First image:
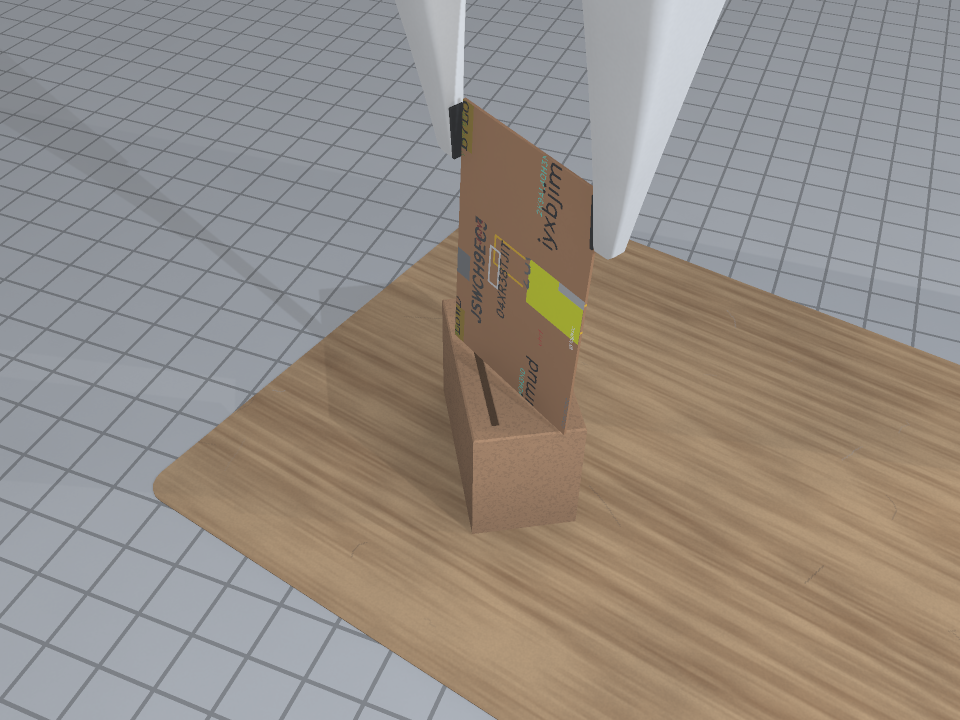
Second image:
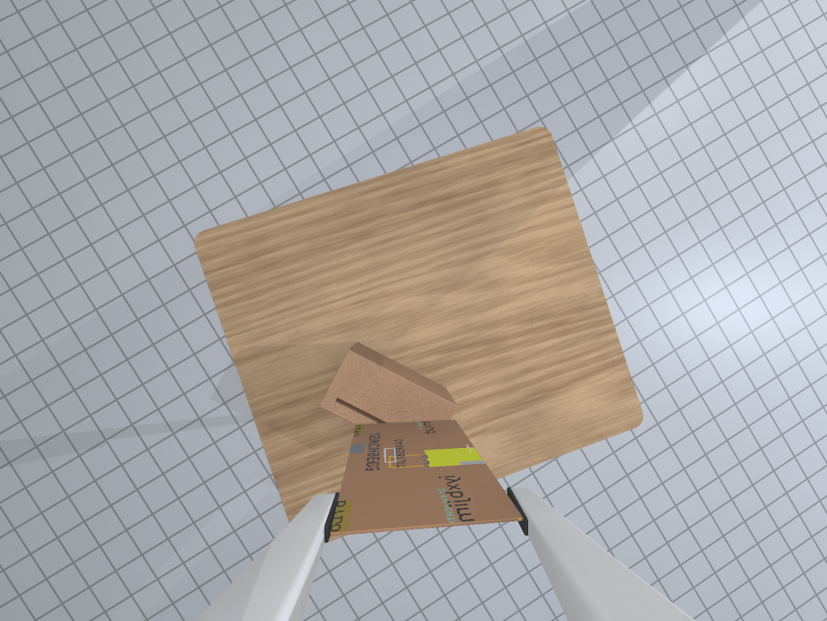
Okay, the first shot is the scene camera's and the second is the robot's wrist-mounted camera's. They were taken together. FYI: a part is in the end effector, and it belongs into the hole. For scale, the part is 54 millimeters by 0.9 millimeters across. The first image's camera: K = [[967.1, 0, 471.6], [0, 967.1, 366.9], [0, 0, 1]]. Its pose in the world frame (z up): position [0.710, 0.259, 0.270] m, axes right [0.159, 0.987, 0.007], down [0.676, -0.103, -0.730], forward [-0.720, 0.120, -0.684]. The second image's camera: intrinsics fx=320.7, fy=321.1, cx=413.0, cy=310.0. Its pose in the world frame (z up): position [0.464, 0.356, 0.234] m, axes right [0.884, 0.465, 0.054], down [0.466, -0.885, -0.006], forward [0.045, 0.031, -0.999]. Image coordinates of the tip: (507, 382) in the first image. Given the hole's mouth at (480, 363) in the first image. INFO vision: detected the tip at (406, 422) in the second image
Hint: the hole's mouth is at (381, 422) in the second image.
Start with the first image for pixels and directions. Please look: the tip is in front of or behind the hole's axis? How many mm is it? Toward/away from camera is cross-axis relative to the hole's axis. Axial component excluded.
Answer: in front, 10.4 mm

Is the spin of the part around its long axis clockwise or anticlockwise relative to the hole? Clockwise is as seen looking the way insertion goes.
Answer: anticlockwise

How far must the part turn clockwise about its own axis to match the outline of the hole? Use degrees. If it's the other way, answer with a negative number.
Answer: 29

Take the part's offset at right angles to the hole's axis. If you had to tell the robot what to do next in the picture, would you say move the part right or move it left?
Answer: I'd say move it left.

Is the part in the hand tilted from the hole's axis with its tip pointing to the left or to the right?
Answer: left

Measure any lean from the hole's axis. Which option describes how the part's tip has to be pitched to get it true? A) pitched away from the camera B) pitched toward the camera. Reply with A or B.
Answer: B

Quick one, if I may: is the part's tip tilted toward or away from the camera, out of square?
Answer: Away

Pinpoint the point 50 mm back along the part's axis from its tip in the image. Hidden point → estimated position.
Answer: (519, 256)

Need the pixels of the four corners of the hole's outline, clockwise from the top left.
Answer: (463, 309), (470, 309), (499, 424), (491, 425)

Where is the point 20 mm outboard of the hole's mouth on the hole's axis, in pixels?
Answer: (481, 316)

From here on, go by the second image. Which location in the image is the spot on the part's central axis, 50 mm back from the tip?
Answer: (416, 465)

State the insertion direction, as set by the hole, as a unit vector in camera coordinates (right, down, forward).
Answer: [-0.05, 0.01, 1.00]

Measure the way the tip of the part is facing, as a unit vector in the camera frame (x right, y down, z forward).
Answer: [-0.10, 0.01, 1.00]

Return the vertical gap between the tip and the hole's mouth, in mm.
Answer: 2.1 mm

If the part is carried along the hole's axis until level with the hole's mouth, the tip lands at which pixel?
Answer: (406, 421)

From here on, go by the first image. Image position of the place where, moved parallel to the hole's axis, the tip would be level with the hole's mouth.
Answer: (507, 386)

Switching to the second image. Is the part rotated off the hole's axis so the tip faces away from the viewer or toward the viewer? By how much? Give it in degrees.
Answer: 0°
